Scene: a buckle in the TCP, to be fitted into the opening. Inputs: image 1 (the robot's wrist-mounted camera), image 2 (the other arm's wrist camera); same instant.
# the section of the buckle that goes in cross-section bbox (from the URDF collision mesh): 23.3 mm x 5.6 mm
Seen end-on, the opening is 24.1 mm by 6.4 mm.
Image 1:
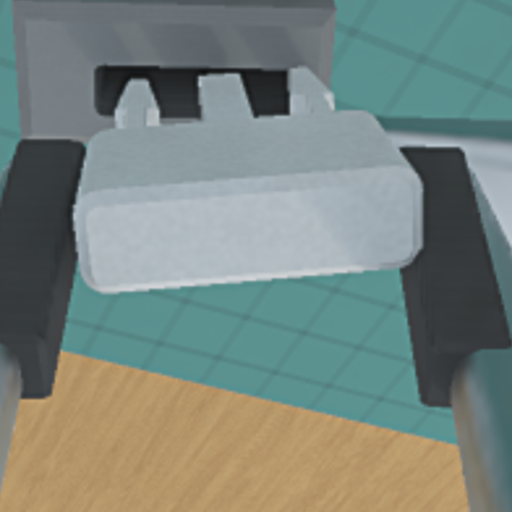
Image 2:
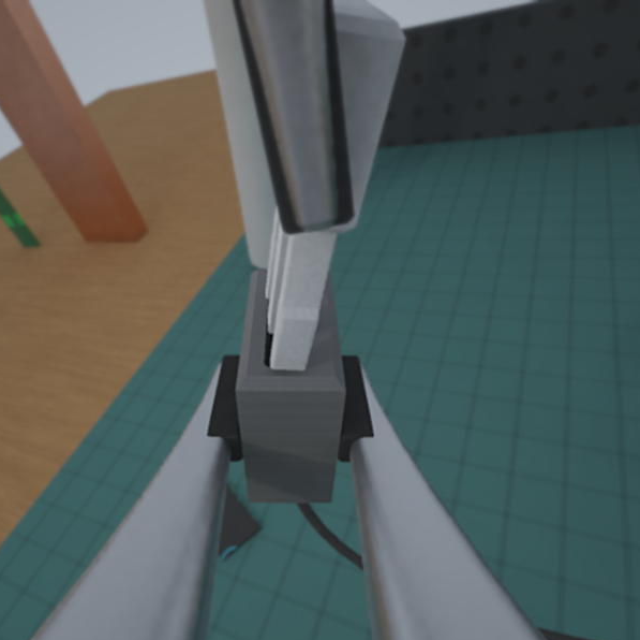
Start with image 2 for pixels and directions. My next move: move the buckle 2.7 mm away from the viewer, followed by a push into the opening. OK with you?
Not yet. Swing the buckle's back end 8° to the left and 3° away from the viewer, pivoting on its tip. Turn it 5° clockwise, as seen from its back end. Then make that move, and slide it straight in.
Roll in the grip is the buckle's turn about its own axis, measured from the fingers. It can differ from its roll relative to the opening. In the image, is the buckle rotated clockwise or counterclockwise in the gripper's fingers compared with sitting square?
counterclockwise
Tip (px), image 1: (219, 97)
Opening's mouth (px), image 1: (196, 93)
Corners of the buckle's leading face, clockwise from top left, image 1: (127, 80), (308, 66), (309, 113), (132, 128)
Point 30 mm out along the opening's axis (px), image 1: (192, 214)
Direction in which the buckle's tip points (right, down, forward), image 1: [-0.07, -0.35, 0.93]
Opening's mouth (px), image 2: (284, 323)
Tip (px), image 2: (283, 327)
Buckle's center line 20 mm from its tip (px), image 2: (302, 218)
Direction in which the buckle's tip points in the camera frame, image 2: [-0.13, 0.68, 0.72]
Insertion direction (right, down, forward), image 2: [0.00, 0.72, 0.69]
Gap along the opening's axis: 1.1 mm
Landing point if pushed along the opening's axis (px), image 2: (283, 332)
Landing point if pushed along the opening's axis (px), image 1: (219, 94)
